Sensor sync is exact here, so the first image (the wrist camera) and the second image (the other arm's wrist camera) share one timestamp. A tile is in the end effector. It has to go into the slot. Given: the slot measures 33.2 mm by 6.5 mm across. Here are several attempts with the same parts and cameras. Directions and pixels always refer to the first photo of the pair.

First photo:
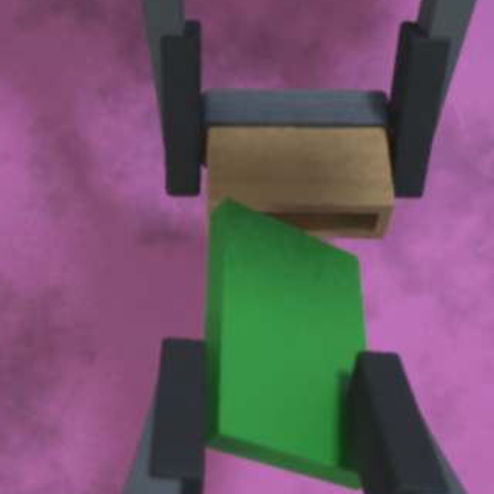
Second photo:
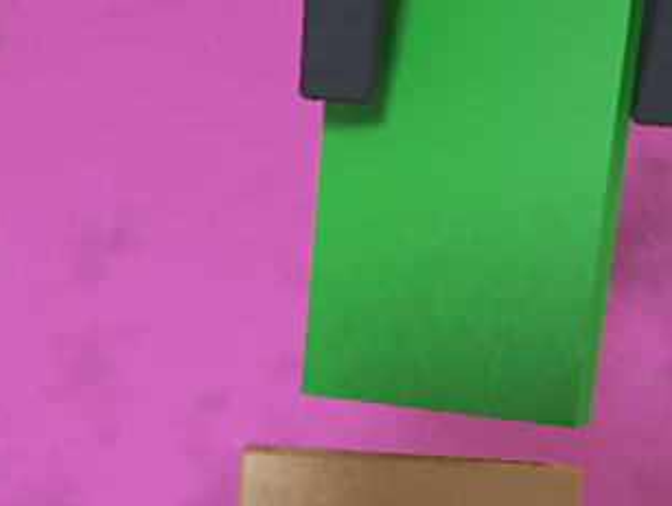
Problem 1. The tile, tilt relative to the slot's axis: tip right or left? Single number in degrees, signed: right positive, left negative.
0.6
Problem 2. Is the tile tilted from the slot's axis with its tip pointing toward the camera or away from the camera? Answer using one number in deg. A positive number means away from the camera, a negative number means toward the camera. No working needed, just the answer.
3.5
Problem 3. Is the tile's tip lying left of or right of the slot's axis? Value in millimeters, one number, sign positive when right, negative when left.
-2.5
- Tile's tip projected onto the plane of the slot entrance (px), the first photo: (285, 213)

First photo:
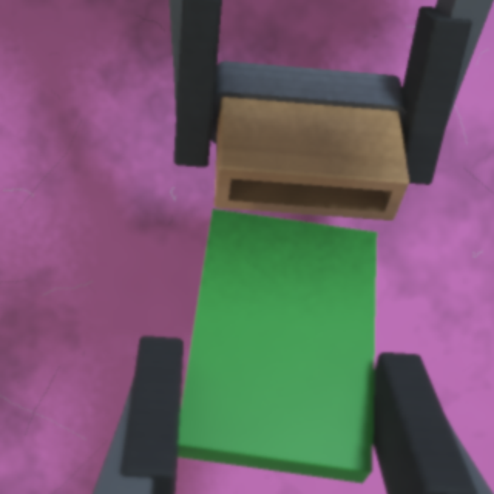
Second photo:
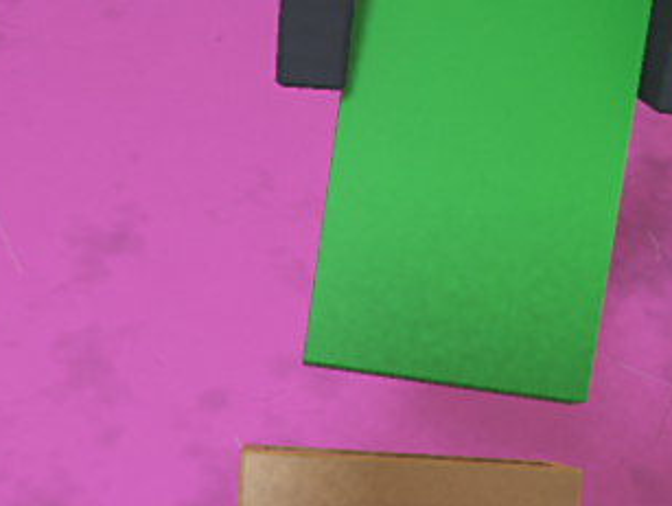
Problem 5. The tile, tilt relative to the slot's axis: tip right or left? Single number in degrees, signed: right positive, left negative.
5.6
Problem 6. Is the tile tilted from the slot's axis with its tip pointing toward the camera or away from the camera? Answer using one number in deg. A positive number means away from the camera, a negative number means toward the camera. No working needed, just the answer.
-2.9
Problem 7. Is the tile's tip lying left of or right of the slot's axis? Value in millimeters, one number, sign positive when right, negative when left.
-3.7
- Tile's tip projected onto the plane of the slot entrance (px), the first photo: (291, 197)
